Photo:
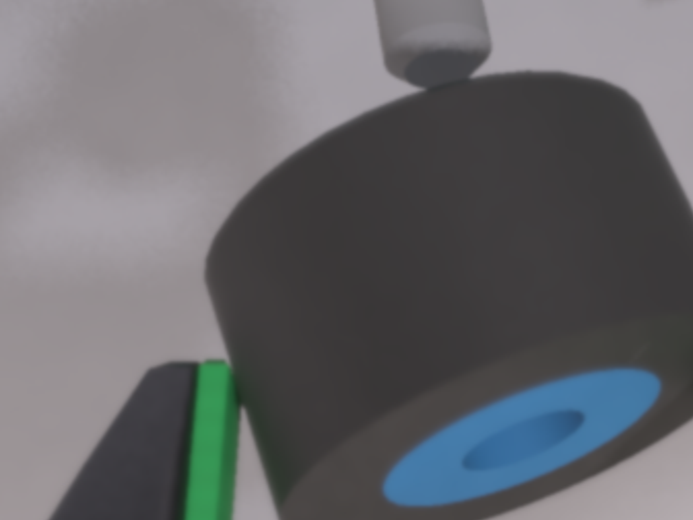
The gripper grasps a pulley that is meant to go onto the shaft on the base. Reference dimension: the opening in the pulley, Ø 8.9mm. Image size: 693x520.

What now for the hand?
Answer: Swing the pulley's back end 11° left, pivoting on its leading end. Move the pulley 2.6 mm right and 2.0 mm away from the camera. Then slide it straight on.
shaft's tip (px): (440, 69)
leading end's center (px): (429, 206)
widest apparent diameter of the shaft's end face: 74 px
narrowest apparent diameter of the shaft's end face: 39 px
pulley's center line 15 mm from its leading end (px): (502, 388)
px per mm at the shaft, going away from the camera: 6.7
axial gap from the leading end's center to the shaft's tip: 12.7 mm
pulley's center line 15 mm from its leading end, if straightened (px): (463, 399)
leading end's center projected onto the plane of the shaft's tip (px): (405, 62)
